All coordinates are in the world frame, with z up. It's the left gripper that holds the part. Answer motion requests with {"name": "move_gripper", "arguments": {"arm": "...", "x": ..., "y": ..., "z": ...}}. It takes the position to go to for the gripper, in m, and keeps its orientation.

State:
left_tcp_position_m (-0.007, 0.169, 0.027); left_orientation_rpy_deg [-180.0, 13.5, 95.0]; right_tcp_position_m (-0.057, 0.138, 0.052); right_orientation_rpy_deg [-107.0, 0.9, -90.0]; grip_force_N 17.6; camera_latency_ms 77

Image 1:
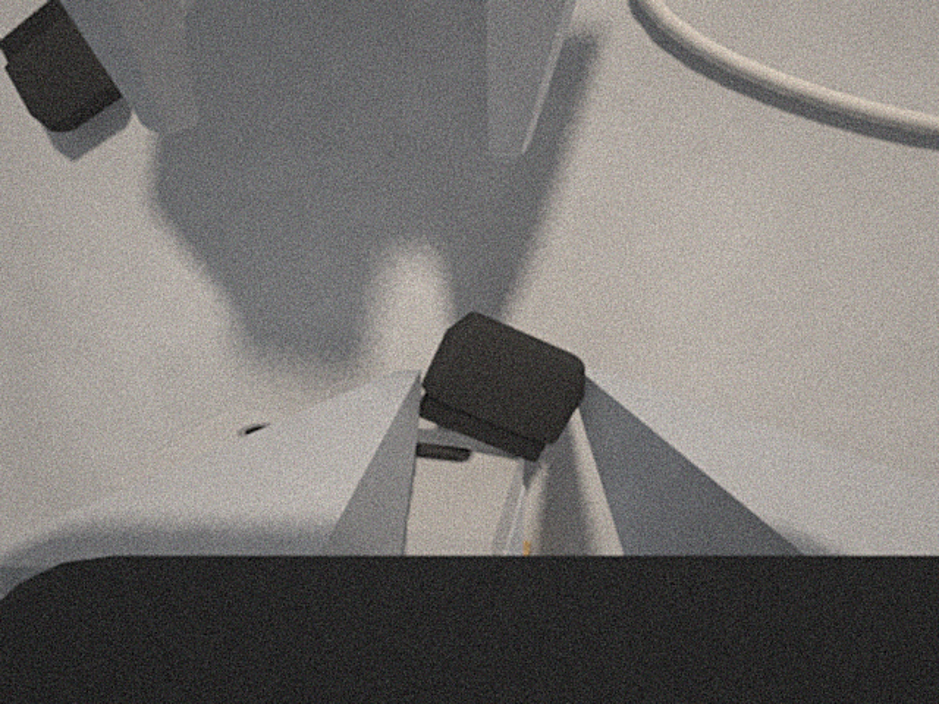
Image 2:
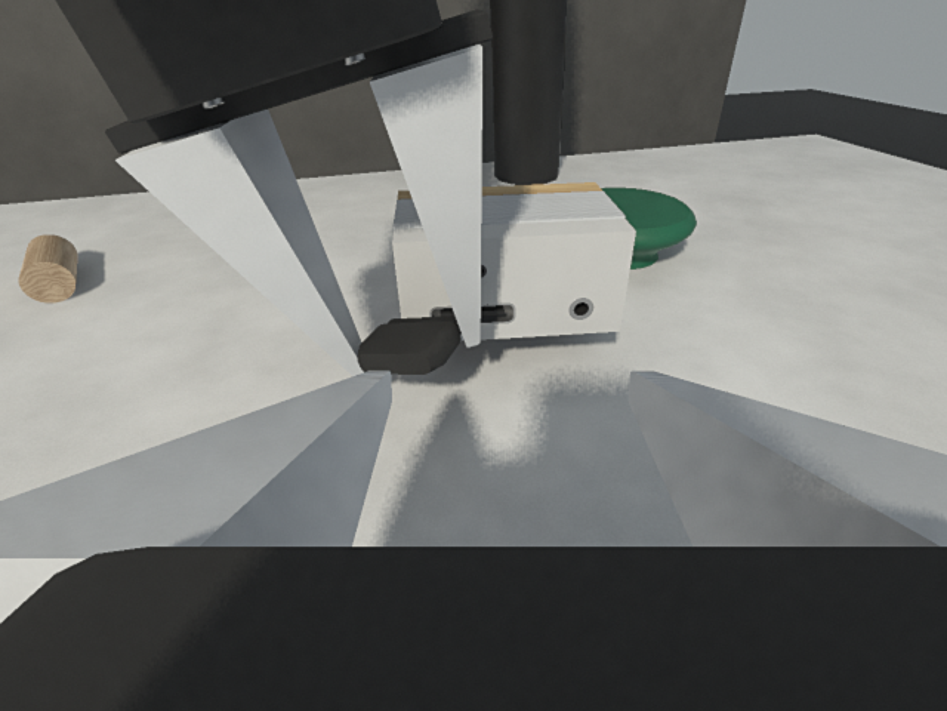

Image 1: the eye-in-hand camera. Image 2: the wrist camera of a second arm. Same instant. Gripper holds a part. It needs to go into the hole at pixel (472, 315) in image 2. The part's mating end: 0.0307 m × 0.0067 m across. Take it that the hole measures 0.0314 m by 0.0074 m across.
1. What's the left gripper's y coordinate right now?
0.169
